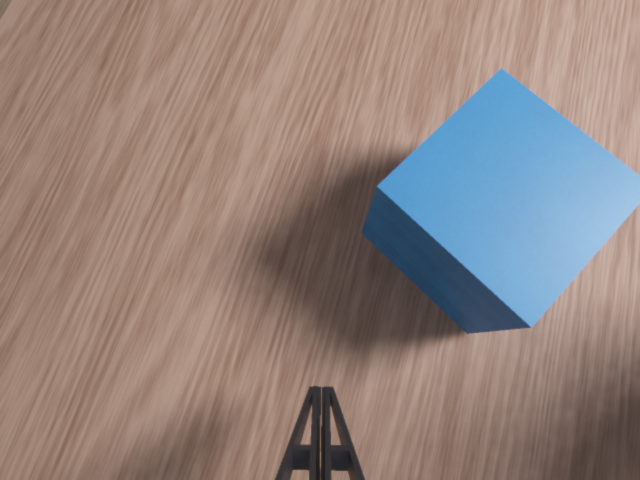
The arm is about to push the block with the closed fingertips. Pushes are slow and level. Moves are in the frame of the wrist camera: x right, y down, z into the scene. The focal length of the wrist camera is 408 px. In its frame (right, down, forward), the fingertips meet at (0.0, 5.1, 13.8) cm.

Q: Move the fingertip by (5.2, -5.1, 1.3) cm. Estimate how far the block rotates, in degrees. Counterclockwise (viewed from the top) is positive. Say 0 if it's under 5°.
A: 0

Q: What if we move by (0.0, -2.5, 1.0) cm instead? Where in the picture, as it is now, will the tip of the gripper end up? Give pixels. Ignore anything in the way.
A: (321, 311)

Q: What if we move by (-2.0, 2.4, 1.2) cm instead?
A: (265, 443)

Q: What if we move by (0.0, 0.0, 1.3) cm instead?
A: (321, 377)
